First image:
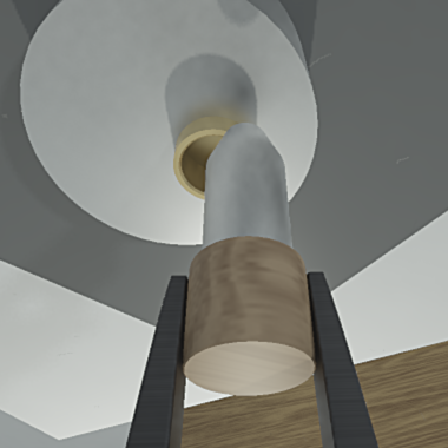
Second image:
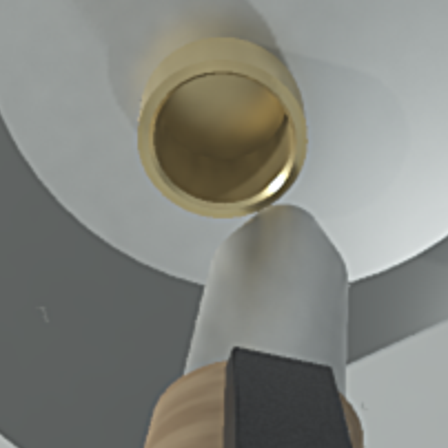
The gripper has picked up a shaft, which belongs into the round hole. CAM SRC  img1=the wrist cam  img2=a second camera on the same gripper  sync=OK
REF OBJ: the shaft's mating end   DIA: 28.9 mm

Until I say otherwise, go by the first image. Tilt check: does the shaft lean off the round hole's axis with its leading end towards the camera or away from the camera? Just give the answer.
Towards
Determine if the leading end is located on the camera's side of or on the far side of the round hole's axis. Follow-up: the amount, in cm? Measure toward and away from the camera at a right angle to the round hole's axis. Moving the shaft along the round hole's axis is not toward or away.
Camera's side, 1.8 cm
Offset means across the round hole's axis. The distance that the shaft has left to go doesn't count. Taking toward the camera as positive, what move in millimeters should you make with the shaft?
-18 mm
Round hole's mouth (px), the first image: [215, 168]
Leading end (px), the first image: [245, 141]
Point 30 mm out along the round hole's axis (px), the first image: [213, 212]
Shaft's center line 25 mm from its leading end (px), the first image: [246, 186]
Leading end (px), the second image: [284, 238]
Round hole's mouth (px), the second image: [222, 144]
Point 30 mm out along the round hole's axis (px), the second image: [223, 224]
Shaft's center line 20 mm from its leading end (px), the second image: [277, 290]
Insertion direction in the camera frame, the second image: [-0.03, -0.74, 0.68]
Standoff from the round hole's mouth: 0.9 cm
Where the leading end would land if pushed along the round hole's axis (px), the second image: [282, 216]
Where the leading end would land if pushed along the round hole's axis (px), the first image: [244, 129]
